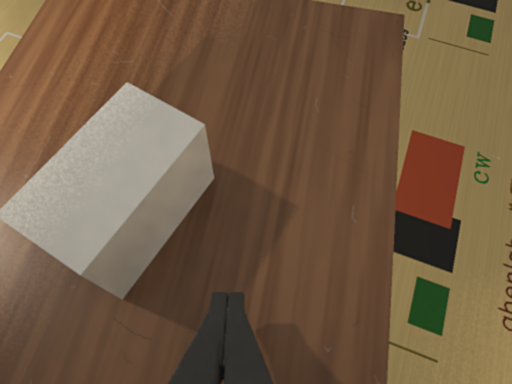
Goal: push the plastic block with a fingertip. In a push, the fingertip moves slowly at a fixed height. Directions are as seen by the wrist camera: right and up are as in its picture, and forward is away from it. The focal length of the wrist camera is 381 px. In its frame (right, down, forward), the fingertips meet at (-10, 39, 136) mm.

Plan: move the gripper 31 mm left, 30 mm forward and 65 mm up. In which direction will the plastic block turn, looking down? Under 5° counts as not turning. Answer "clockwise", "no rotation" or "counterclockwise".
counterclockwise
